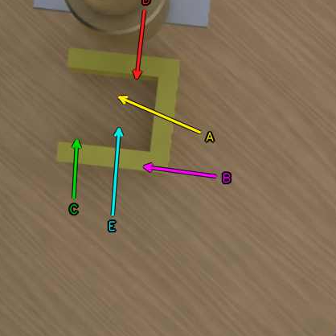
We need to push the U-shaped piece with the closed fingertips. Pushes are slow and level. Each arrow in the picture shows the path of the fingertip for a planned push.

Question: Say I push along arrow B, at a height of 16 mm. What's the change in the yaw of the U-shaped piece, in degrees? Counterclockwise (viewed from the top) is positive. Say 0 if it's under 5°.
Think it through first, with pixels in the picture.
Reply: The push goes from (215, 176) to (144, 166).
In the picture, it goes mostly left.
The center of mass is at (130, 113).
The push's line passes below the center of mass.
Pushing left, below the center of mass, turns it clockwise.
Answer: -20
